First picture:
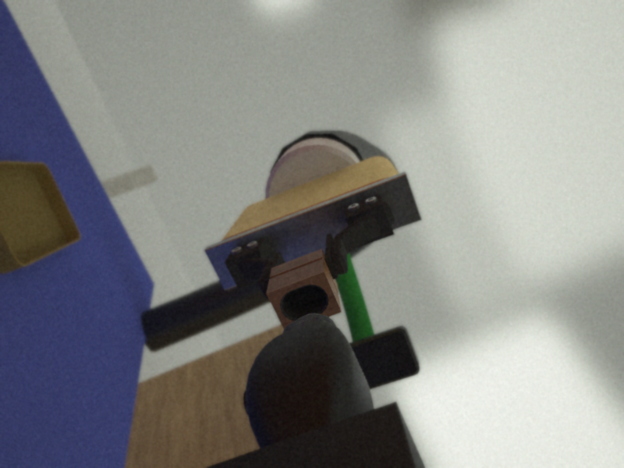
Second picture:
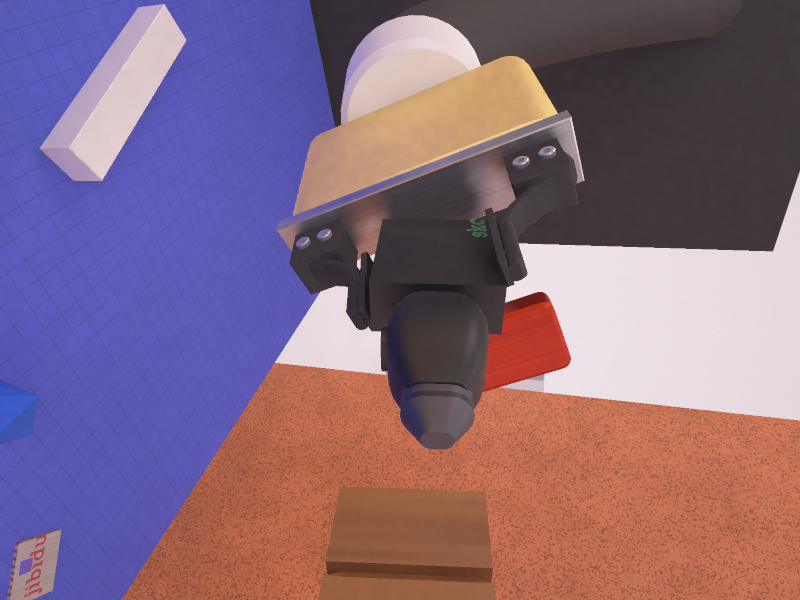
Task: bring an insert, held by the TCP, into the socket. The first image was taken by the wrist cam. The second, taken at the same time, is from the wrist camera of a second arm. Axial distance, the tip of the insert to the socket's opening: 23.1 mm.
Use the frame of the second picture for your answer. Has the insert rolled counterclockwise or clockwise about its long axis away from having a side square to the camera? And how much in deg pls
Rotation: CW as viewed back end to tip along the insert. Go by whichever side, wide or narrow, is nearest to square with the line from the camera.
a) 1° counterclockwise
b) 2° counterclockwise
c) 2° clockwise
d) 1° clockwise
b
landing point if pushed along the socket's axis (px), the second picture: (437,549)
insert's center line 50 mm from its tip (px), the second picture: (436,303)
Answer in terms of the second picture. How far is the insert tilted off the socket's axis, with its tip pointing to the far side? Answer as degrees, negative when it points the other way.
1
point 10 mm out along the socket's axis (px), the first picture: (303,318)
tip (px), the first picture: (309,321)
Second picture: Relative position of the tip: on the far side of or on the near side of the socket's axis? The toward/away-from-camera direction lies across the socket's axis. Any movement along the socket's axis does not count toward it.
far side
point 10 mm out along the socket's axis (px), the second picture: (414,474)
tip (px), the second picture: (437,440)
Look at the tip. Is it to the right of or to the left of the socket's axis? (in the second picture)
right
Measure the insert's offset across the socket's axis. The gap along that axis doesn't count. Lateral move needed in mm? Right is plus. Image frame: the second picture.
-3.9 mm
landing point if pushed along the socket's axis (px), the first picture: (309,286)
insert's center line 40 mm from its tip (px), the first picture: (311,435)
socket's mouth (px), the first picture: (304,303)
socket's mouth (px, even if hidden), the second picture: (412,526)
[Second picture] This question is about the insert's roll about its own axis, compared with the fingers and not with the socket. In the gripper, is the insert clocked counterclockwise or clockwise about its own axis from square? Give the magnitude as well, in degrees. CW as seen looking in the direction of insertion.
counterclockwise, 22°
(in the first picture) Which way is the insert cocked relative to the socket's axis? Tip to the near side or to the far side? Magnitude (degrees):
near side, 1°
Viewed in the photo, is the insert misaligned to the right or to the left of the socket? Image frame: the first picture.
Right
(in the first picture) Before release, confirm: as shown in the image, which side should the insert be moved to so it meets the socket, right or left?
Left
